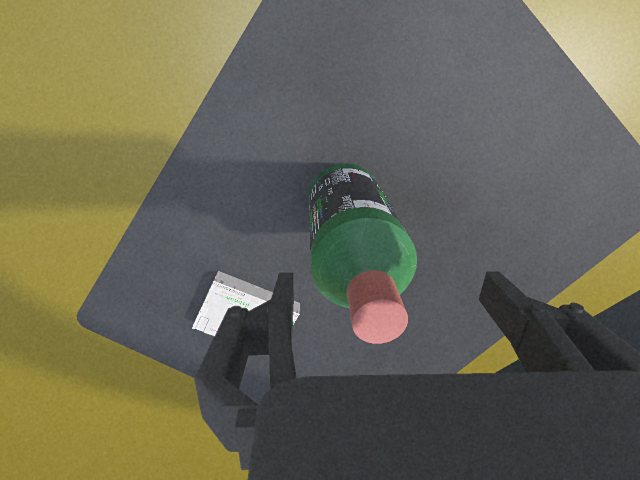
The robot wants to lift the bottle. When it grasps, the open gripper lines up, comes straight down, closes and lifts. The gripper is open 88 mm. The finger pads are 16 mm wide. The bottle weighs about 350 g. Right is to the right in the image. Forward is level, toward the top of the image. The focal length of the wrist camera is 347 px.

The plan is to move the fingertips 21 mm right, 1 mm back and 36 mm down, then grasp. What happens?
A finger catches its edge, and pushes it aside.

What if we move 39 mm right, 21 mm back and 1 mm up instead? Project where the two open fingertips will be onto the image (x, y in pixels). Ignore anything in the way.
(374, 322) and (550, 320)

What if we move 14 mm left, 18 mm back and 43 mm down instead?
(273, 270) and (420, 270)

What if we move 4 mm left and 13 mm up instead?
(284, 306) and (488, 304)
